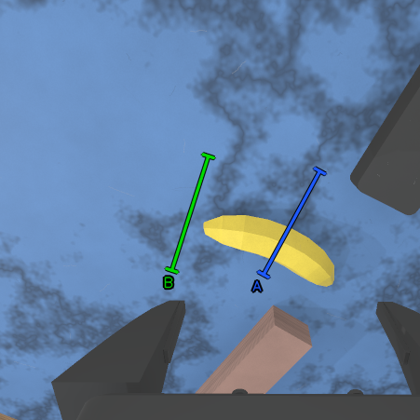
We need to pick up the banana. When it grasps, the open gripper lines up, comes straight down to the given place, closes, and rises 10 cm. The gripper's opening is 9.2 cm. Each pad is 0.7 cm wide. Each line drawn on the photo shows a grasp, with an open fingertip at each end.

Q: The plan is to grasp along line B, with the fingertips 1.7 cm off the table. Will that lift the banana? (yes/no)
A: no
